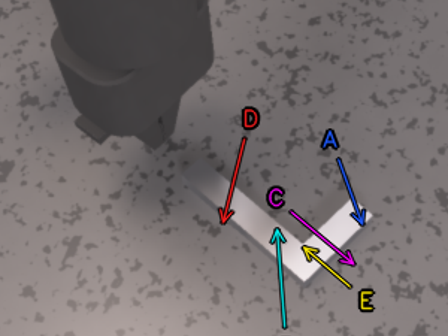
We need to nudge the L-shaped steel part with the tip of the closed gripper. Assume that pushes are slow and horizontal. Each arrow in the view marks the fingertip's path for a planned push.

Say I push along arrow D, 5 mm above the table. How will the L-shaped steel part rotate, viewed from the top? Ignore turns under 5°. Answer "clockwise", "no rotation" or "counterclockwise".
counterclockwise
